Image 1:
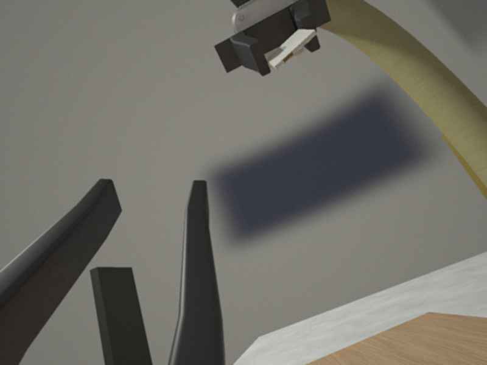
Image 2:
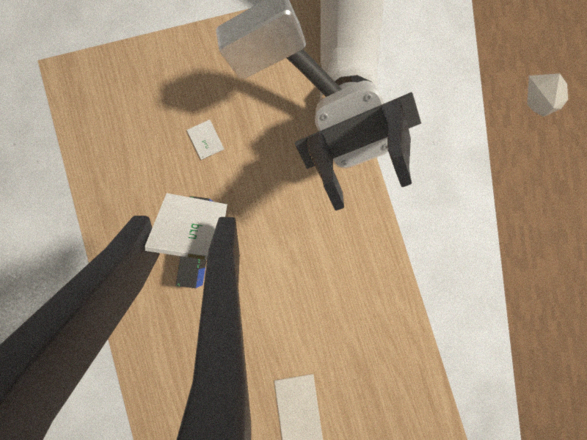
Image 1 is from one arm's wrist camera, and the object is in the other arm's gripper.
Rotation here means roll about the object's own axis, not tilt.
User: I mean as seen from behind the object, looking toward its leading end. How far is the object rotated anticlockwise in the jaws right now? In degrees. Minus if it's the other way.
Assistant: -16

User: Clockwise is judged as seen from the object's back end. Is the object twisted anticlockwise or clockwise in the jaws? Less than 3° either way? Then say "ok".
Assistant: Clockwise
